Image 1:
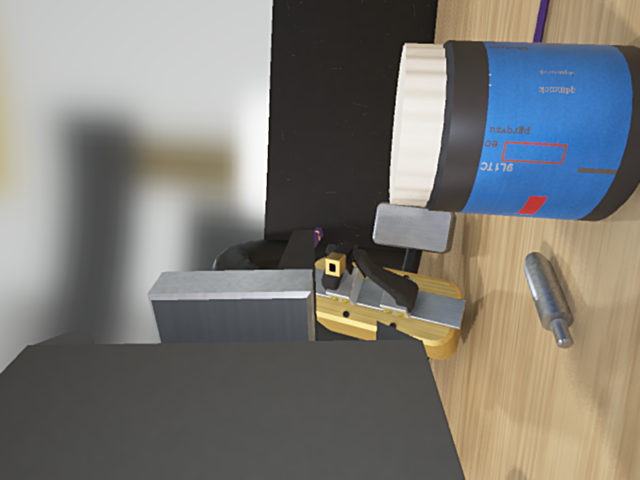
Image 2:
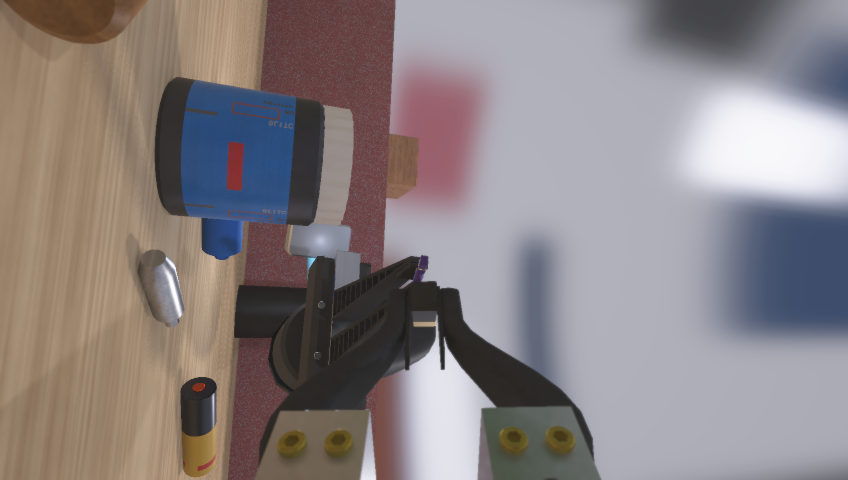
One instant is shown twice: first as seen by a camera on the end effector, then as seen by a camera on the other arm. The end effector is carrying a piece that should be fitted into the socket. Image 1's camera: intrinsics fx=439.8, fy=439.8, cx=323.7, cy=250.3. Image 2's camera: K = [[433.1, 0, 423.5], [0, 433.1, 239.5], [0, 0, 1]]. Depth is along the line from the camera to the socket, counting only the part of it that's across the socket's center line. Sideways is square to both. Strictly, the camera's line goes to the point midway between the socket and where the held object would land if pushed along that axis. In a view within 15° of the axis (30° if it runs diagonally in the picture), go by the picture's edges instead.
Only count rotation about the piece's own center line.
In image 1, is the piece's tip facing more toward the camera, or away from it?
away
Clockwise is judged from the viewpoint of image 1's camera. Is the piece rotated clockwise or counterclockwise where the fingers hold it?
counterclockwise
